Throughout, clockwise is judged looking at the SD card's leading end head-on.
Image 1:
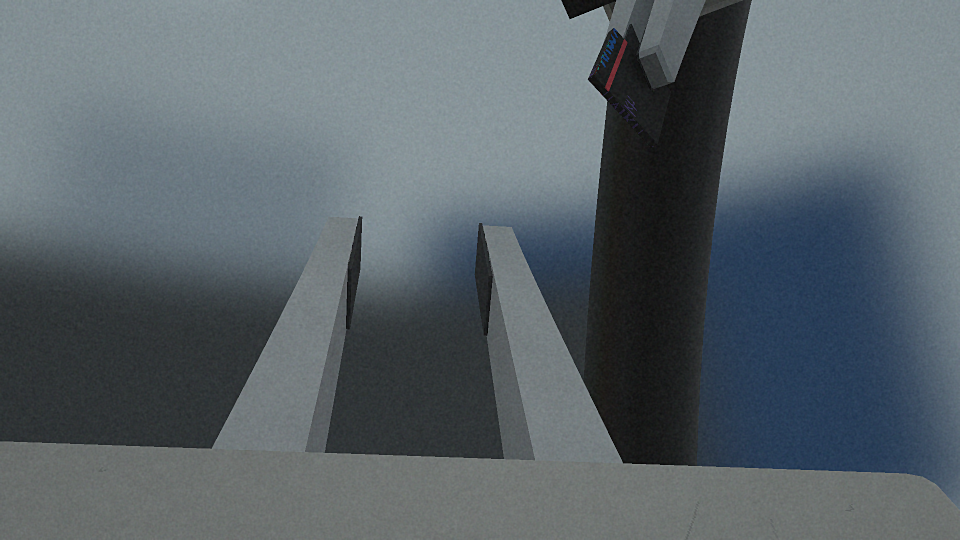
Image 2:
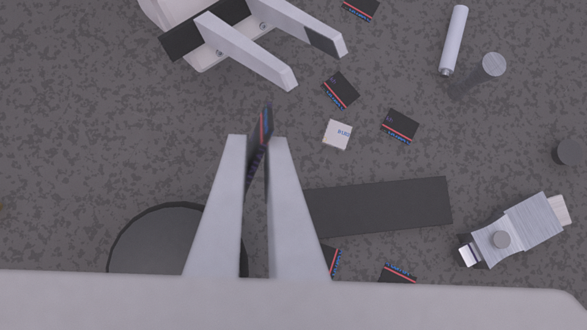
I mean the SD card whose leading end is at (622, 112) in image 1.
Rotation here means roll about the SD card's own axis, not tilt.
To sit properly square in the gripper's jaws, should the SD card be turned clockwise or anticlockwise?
Clockwise

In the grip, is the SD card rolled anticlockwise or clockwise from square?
Anticlockwise
